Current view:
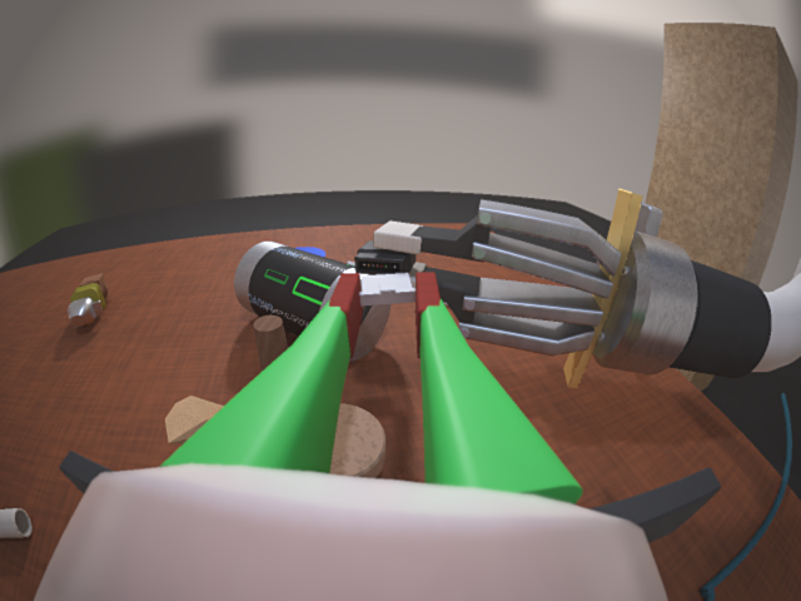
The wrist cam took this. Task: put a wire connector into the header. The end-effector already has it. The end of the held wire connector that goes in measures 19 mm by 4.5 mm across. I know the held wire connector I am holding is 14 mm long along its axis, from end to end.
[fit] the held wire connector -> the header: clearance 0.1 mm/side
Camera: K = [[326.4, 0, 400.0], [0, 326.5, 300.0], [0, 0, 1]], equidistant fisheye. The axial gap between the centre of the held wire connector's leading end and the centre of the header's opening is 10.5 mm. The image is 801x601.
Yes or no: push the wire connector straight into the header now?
No. Tilt the wire connector's back end 18.8° to the left and 9.2° toward the top of the picture, pivoting on its leading end. Move the wire connector 6 mm to the left and 1 mm toward the top of the picture. Then push it straight in.
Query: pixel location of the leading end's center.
(385, 278)
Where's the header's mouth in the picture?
(378, 267)
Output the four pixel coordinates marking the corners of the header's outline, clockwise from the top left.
(357, 260), (399, 263), (400, 273), (358, 270)
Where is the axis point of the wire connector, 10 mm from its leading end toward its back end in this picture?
(387, 292)
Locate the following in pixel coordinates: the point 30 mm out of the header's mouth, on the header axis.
(355, 294)
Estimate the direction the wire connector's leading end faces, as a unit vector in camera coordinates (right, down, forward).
[-0.11, -0.57, 0.82]
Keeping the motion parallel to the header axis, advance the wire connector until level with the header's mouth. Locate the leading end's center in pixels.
(391, 270)
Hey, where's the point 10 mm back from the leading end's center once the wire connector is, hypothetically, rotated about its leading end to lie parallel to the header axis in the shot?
(378, 288)
